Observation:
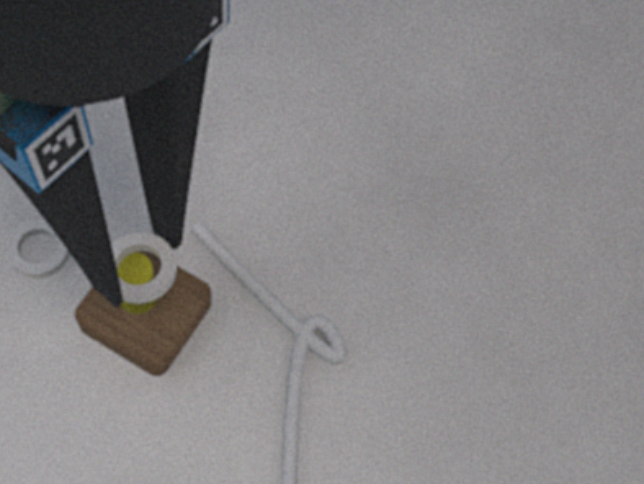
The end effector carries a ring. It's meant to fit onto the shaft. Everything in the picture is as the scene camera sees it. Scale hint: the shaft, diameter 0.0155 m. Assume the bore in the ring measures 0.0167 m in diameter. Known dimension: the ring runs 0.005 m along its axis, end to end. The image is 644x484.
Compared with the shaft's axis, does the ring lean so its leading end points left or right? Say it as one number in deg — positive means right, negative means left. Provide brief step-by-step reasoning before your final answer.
Leading end at (140, 270)
10 mm back along its center line: (136, 257)
If it were straight, that would be at (137, 258)
The difference has a component of 1.0 px left
At about 2.87 px/mm, that's 1.0 / 2.87 = 0.3 mm
Its top leans asin(0.3 / 10) = 2° that way, so its leading end points right
=> 2
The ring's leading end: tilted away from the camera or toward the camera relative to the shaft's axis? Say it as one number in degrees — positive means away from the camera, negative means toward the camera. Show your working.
If it were straight, the ring would be seen about 26° from end-on
It's seen about 29° from end-on
Its top leans 29 - 26 = 3° away from the camera, so its leading end points toward the camera
=> -3
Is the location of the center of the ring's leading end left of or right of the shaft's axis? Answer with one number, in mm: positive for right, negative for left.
3.0
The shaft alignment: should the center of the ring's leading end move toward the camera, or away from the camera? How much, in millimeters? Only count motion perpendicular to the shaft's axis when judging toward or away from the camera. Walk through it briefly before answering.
Leading end at (140, 270), shaft at (131, 270)
Gap along the axis ≈ 7.2 mm
Pushed straight on, it lands at (142, 279)
Its miss has a component of 11.0 px toward the camera
Scale that way ≈ 2.44 px/mm
Offset = 11.0 / 2.44 = 4.5 mm
=> away, 4.5 mm
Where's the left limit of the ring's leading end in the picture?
(104, 279)
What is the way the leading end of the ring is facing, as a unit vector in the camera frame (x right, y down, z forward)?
[0.06, 0.39, 0.92]
